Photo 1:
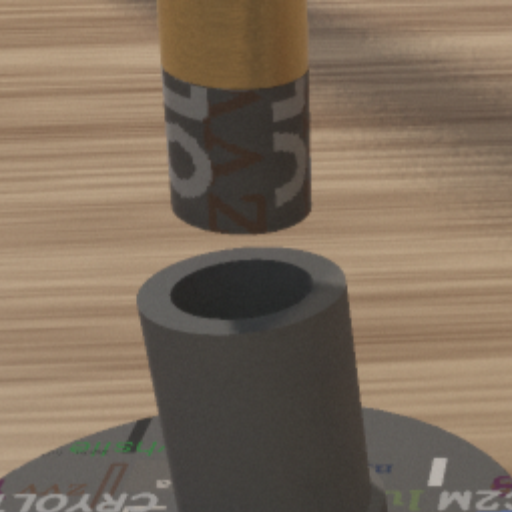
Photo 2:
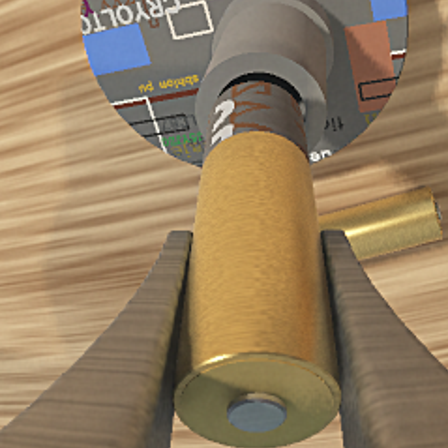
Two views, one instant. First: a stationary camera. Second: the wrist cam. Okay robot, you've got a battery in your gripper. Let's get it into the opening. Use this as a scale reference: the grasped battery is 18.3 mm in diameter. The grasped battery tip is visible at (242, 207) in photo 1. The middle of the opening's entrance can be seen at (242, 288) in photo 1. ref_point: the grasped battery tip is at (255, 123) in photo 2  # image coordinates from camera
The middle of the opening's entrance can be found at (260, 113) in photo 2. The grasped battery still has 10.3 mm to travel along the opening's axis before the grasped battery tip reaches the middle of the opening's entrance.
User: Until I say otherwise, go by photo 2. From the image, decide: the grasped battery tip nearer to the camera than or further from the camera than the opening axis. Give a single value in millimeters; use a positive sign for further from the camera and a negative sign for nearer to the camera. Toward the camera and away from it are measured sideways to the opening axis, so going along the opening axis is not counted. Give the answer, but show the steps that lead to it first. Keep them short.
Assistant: Photo 2: leading end at (255, 123), opening at (260, 113)
Photo 1: leading end at (242, 207), opening at (242, 288)
Let g be the gap along the axis, d the offset away from photo 2's camera, and s the offset to the right in photo 2
s ≈ -0.5 mm
In photo 2 it looks 2.0 mm out along the axis: 0.47 g + 0.88 d = 2.0
In photo 1 it looks 10.6 mm out along the axis: 0.91 g - 0.32 d - 0.26 s = 10.6
Solving: g = 10.4 mm, d = -3.3 mm
Final answer: -3.3
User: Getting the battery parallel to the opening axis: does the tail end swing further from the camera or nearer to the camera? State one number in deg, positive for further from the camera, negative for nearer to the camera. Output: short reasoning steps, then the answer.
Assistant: If it were straight, the battery would be seen about 29° from end-on
It's seen about 28° from end-on
Its tail end leans 29 - 28 = 1° nearer to the camera, so its leading end points further from the camera
Final answer: +1
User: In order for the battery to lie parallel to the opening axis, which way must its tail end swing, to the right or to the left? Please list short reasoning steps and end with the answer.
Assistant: Leading end at (255, 123)
50 mm back along its center line: (256, 311)
If it were straight, that would be at (215, 311)
The difference has a component of 40.2 px to the right
At about 7.98 px/mm, that's 40.2 / 7.98 = 5.0 mm
Its tail end leans asin(5.0 / 50) = 6° that way, so its leading end points to the left
Final answer: Left
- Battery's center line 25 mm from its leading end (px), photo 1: (233, 22)
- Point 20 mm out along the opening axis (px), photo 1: (219, 146)
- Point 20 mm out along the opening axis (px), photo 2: (249, 164)
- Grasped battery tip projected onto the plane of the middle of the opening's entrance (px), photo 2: (260, 100)
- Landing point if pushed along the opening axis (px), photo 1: (253, 278)
